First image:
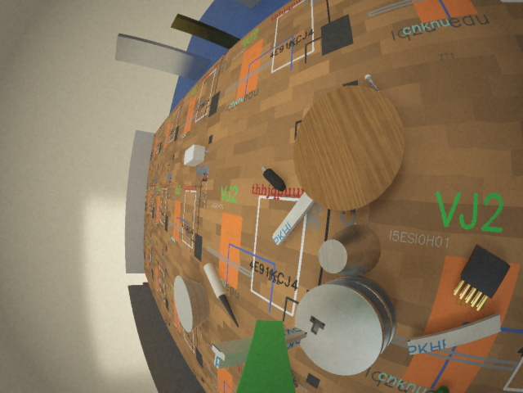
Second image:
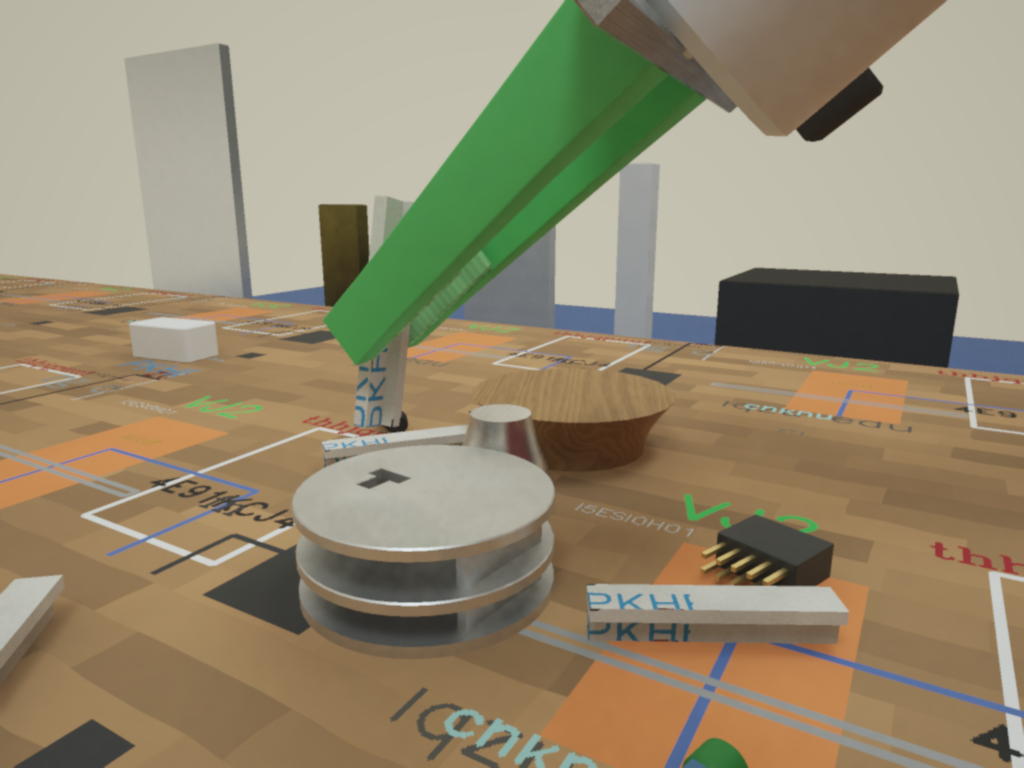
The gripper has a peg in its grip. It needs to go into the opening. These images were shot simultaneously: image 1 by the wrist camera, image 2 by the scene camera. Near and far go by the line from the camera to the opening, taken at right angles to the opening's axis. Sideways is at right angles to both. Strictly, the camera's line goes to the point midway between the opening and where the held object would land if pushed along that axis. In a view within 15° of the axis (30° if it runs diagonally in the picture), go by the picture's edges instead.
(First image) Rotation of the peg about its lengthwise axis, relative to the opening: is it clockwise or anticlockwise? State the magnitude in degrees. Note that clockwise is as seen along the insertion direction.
12° anticlockwise
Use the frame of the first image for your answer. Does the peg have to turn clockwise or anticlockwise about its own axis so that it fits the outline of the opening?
Clockwise
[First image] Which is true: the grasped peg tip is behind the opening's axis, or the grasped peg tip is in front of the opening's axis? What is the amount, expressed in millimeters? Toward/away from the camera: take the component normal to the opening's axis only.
1.6 mm behind
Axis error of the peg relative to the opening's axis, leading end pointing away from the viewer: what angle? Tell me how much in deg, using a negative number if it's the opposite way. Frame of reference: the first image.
+9
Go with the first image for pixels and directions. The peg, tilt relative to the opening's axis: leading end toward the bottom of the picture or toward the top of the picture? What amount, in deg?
5° down
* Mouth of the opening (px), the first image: (315, 326)
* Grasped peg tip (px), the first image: (298, 336)
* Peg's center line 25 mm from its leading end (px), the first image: (273, 345)
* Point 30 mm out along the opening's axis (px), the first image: (286, 341)
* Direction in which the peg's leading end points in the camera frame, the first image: [0.73, 0.27, 0.64]
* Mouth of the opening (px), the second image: (379, 479)
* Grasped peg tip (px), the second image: (371, 424)
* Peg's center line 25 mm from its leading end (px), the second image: (380, 338)
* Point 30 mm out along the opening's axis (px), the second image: (374, 381)
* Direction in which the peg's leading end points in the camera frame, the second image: [-0.12, 0.99, 0.11]
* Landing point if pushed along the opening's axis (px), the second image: (374, 480)
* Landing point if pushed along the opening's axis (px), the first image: (314, 328)
